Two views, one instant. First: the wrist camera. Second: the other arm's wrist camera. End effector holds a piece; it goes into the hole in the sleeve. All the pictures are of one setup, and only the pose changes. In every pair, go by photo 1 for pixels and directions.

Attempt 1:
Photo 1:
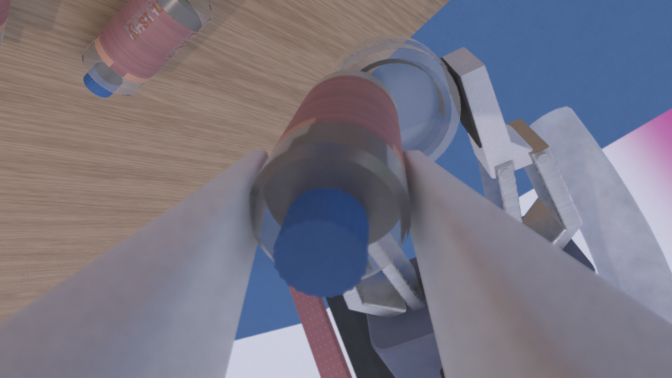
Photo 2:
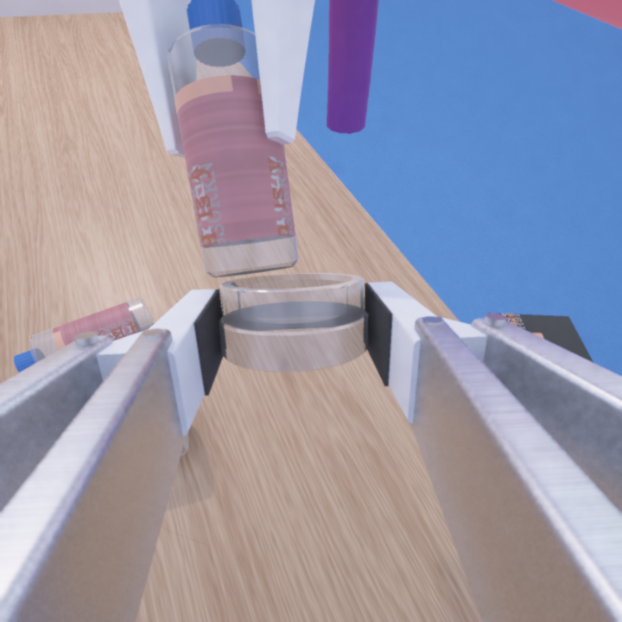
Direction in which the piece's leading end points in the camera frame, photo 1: [0.09, -0.45, 0.89]

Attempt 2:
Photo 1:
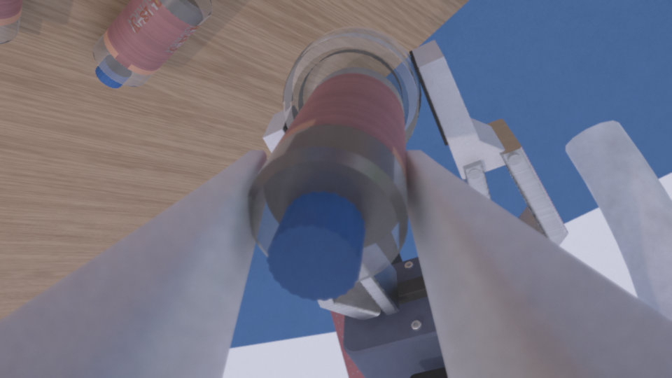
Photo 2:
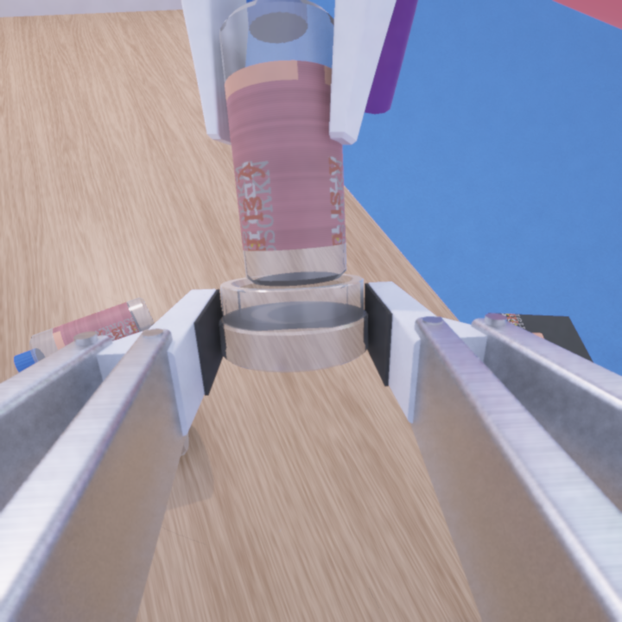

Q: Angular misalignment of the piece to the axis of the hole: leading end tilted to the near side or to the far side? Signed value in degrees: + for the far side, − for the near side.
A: -3
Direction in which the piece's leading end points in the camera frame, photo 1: [0.13, -0.47, 0.87]

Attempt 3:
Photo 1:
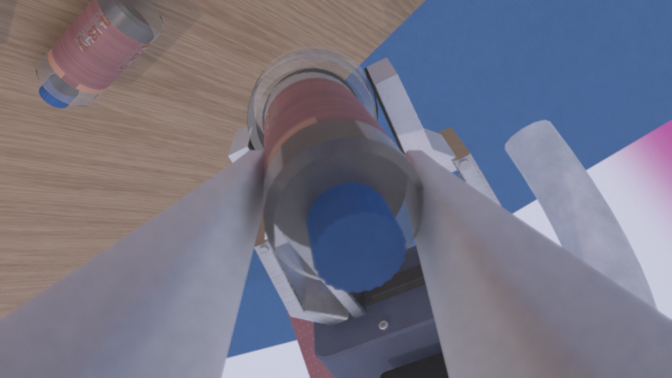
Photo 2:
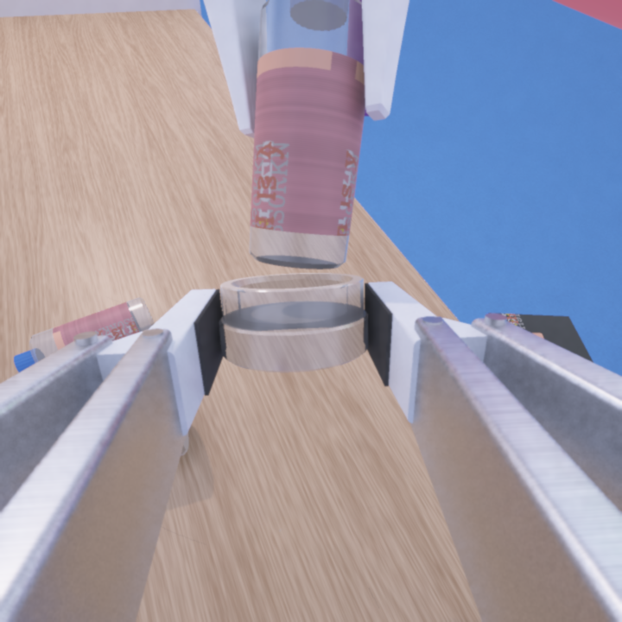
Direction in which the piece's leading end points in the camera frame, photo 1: [-0.15, -0.42, 0.89]
